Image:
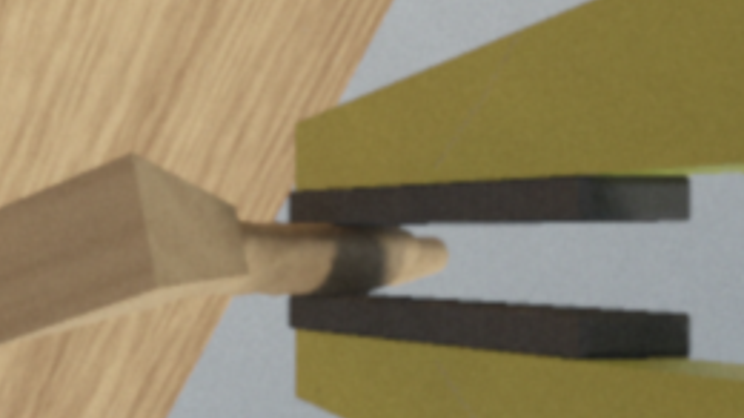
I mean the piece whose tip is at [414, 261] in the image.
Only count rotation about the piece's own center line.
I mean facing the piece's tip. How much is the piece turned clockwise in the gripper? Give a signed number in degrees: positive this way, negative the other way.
15.5

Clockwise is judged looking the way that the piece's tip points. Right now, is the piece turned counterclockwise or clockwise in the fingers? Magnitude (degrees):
15.5 deg counterclockwise
